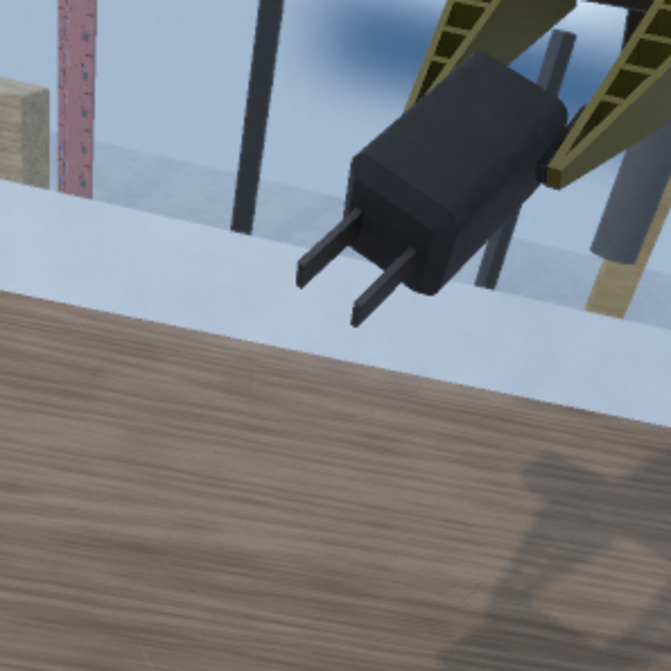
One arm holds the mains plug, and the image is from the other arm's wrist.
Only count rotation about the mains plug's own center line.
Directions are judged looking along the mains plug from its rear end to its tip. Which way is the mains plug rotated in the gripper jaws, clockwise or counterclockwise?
Counterclockwise

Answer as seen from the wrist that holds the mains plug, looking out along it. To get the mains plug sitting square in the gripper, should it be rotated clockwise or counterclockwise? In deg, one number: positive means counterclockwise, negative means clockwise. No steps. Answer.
-16

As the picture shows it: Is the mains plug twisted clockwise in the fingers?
Yes

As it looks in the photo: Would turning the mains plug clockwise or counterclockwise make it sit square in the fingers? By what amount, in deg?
16° counterclockwise
